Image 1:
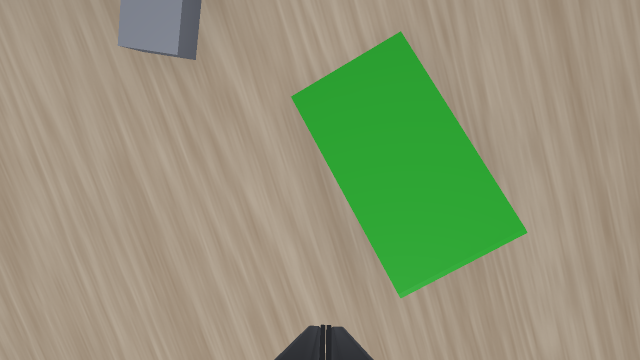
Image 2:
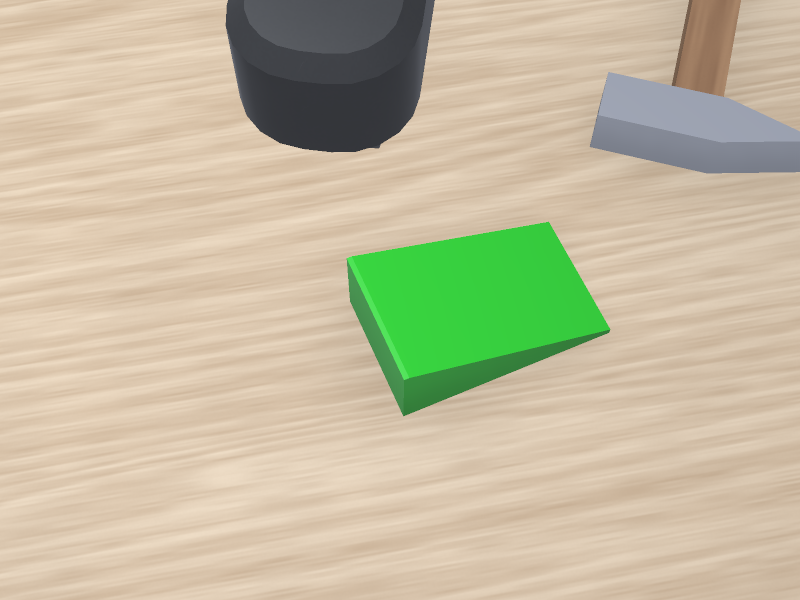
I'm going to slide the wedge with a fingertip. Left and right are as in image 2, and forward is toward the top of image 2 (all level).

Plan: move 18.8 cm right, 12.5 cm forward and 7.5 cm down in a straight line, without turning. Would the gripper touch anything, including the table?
Yes
